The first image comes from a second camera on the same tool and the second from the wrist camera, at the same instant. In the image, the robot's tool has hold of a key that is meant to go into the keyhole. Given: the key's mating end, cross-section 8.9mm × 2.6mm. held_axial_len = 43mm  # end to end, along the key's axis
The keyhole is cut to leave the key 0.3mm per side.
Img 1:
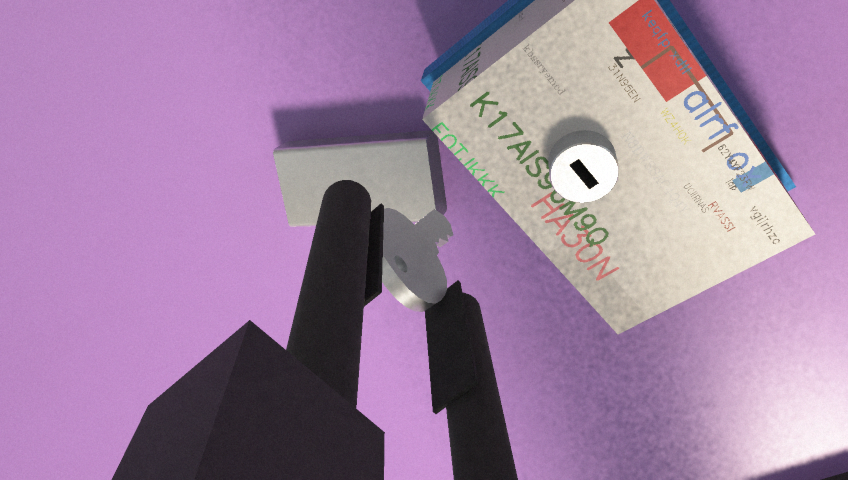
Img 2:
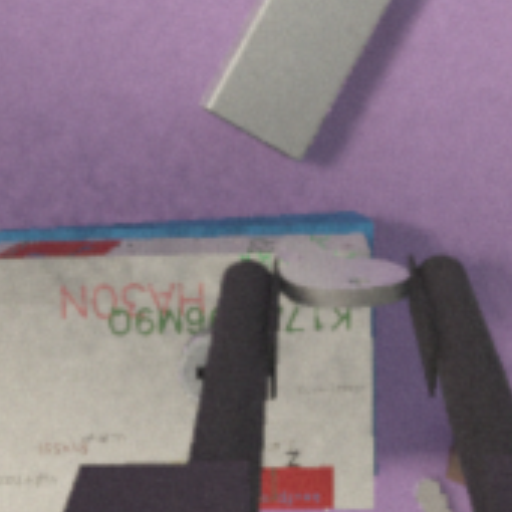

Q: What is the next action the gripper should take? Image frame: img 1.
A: Tilt the key's tail end 9 degrees right and 18 degrees farther from the camera, pivoting on its leading end. Move the key 36 mm right and 5 mm closer to the camera. Then slide it straight in.
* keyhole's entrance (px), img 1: [584, 174]
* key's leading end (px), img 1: [443, 222]
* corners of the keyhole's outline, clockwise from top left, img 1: [568, 164], [578, 158], [599, 183], [589, 189]
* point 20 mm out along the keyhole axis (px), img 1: [590, 213]
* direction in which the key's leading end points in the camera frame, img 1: [0.29, -0.26, 0.92]
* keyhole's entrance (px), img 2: [215, 372]
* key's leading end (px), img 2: [288, 246]
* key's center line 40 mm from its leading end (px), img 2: [361, 292]
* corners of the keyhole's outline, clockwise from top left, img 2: [195, 366], [235, 365], [236, 378], [195, 379]
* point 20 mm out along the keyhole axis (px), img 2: [207, 398]
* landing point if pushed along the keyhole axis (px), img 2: [289, 235]
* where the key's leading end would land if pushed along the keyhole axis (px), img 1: [449, 191]

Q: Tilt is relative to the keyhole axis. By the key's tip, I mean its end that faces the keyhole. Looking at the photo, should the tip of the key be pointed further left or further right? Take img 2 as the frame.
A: It should be pointed further right.

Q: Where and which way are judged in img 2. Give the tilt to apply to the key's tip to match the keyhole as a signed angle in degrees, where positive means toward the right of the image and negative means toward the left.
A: +20°
